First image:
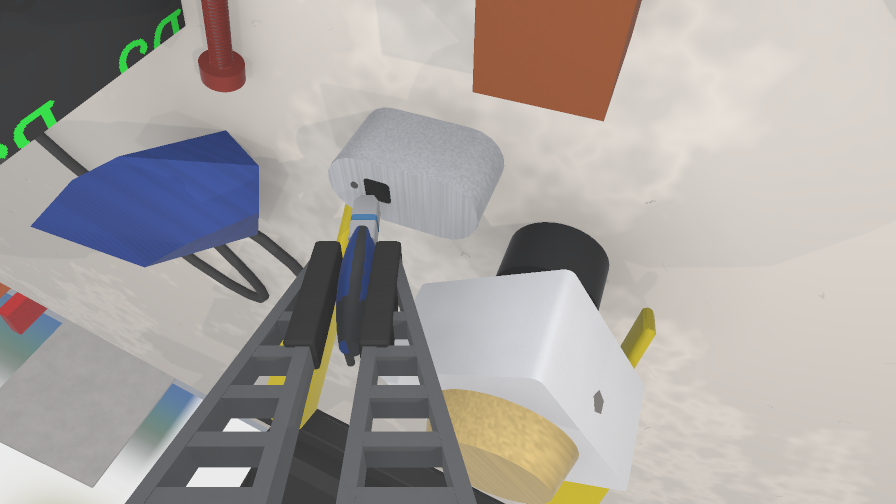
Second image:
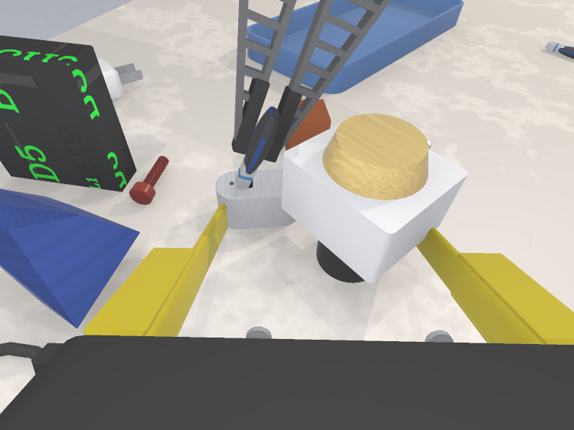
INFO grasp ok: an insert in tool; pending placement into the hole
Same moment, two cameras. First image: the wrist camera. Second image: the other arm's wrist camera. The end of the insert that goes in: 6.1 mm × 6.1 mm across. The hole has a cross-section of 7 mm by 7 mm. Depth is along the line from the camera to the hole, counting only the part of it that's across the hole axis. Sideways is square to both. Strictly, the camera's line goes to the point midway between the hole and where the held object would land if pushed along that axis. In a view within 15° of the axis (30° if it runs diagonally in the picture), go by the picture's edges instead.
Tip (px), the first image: (368, 199)
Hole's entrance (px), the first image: (377, 191)
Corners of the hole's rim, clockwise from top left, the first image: (362, 177), (389, 184), (391, 204), (366, 197)
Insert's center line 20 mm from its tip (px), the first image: (360, 264)
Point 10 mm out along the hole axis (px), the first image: (358, 219)
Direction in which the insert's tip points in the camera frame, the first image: [0.00, -0.80, 0.60]
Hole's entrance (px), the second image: (245, 183)
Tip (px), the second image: (239, 186)
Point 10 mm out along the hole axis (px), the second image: (244, 166)
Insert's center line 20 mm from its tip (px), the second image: (254, 153)
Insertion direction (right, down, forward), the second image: [-0.04, 0.67, 0.74]
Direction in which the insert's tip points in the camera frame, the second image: [-0.40, 0.63, 0.66]
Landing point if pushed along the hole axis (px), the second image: (240, 187)
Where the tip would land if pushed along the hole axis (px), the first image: (369, 197)

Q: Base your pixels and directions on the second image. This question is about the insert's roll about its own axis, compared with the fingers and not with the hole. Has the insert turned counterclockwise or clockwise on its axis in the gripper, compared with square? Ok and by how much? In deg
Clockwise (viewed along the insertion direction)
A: 0 degrees

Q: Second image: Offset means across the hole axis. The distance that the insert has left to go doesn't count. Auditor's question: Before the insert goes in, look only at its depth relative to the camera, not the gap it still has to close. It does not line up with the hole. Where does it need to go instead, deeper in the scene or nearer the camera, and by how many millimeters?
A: Deeper in the scene, 3 mm

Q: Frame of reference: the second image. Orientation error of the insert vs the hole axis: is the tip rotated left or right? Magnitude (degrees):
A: 21 degrees left

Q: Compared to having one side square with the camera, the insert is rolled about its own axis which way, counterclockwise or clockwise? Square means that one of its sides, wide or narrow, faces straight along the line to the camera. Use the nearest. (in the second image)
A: Counterclockwise

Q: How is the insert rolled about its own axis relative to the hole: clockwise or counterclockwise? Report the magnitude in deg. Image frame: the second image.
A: 0 degrees

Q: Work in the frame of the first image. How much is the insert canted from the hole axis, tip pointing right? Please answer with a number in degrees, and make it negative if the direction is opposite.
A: -19
